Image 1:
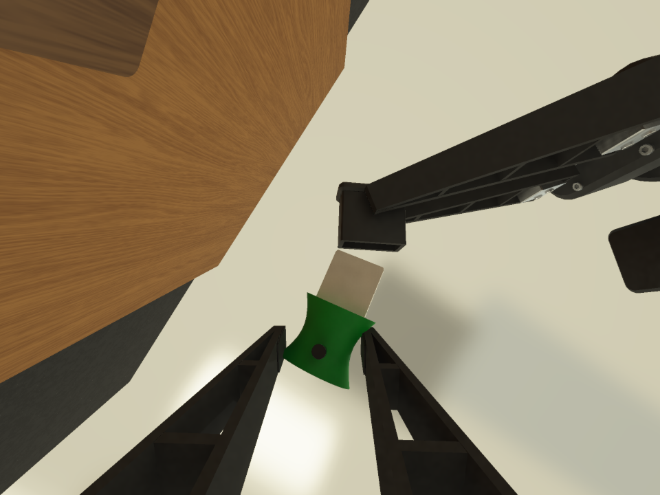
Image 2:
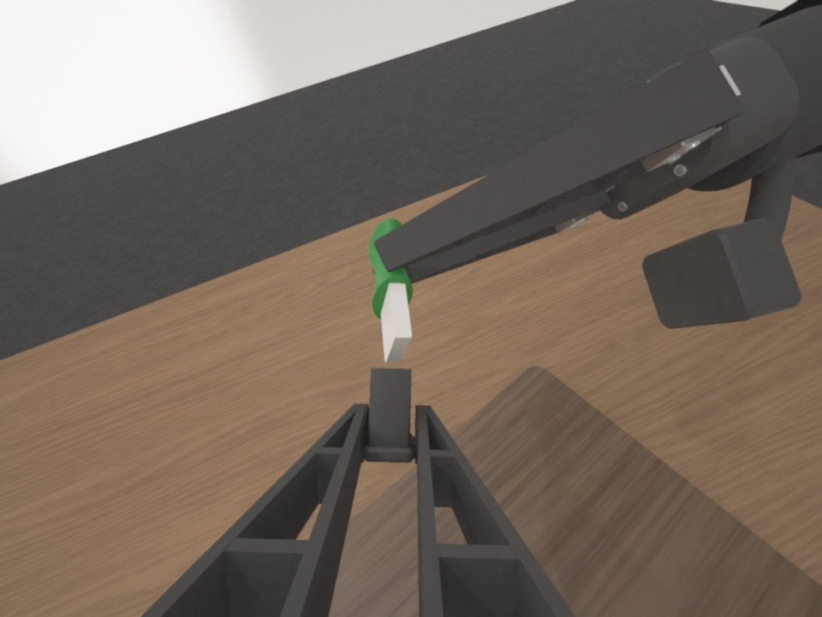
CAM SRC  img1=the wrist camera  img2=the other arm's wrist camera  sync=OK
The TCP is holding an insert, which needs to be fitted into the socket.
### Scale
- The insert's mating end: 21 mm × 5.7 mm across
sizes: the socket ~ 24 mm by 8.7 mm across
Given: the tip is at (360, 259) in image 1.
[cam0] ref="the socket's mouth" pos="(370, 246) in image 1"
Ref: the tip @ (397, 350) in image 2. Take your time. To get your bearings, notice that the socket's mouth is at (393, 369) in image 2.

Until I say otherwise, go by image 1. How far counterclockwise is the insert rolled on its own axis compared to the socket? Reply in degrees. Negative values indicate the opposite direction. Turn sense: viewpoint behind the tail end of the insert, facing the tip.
+13.1
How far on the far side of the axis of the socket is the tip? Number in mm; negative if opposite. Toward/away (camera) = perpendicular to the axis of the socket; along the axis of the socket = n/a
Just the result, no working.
-2.1
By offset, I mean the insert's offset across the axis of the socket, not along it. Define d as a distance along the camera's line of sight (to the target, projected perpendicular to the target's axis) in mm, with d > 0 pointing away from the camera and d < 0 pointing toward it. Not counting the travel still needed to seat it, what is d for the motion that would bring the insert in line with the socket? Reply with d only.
2.1
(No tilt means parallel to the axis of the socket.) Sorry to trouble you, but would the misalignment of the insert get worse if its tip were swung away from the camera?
No
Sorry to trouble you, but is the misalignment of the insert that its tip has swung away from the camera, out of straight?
No
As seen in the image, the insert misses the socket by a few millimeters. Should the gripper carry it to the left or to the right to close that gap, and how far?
To the right, 4.3 mm
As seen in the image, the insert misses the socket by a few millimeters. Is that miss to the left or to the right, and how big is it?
To the left, 4.3 mm
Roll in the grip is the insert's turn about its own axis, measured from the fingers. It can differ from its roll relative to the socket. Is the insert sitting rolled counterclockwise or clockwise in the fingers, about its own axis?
Counterclockwise
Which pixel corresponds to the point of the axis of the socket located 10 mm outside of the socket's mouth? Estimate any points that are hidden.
(370, 269)
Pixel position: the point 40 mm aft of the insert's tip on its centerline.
(321, 350)
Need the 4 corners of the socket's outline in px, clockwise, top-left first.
(344, 241), (401, 245), (395, 250), (341, 247)
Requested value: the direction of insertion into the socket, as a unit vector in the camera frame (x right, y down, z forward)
[0.04, -0.96, 0.27]
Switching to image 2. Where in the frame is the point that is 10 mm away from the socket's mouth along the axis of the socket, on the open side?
(394, 339)
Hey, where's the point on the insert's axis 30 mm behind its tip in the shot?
(390, 280)
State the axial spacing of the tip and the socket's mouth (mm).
6.5 mm
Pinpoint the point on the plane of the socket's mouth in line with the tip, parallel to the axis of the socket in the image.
(397, 369)
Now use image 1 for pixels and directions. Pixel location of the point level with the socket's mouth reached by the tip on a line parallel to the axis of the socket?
(360, 244)
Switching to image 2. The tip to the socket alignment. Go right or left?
Left
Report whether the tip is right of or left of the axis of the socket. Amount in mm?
Right, 1.4 mm
